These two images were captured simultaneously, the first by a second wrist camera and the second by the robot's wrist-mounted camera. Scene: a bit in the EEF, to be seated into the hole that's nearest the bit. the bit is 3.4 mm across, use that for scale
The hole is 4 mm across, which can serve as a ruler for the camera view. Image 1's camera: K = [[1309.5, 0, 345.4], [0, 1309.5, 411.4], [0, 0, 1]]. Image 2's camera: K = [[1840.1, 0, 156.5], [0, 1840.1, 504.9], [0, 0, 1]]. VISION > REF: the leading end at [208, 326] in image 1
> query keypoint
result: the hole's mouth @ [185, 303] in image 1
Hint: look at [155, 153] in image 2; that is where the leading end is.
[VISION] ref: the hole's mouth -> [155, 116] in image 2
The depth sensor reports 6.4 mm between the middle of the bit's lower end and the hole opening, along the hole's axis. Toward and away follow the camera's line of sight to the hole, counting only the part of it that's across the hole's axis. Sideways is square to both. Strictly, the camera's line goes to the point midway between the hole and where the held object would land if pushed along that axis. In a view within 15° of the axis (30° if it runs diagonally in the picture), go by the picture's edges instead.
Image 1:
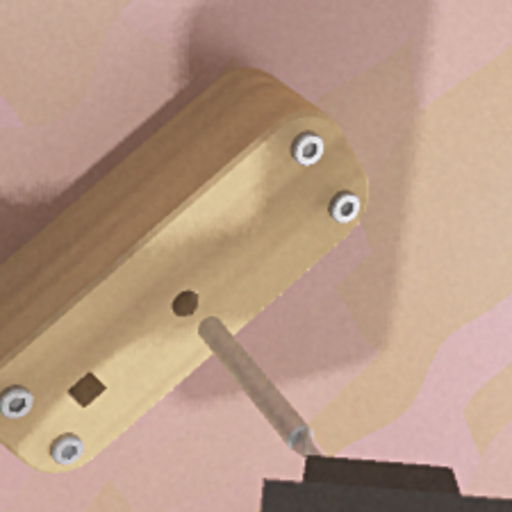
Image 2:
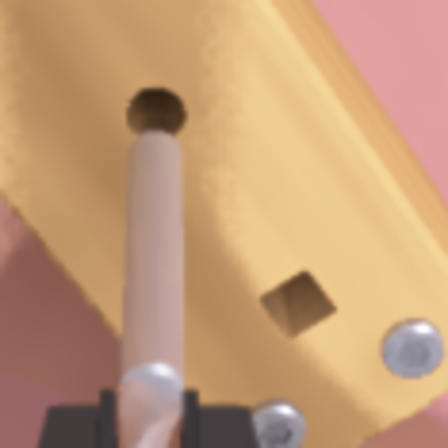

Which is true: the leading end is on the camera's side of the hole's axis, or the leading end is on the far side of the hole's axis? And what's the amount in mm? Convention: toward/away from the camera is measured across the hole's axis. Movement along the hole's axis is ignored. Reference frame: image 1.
far side, 0.1 mm
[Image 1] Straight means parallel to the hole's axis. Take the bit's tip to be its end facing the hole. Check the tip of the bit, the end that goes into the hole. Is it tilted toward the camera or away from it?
Away from it
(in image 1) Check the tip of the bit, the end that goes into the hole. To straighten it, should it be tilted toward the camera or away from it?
Toward the camera
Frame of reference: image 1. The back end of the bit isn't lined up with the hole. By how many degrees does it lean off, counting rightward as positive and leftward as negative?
-2.5°
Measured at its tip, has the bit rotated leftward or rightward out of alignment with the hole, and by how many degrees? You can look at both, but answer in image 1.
Rightward, 2.5°
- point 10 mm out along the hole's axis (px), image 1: [220, 340]
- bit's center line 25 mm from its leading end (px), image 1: [293, 430]
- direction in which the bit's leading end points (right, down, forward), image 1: [-0.47, -0.53, 0.70]
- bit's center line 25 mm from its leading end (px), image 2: [152, 372]
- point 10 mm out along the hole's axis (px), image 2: [155, 179]
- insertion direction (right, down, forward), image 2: [0.00, -0.57, 0.82]
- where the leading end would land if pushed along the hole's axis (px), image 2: [155, 113]
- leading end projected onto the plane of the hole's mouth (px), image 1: [187, 303]
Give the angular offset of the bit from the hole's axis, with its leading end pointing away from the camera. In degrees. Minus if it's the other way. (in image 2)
-3.3
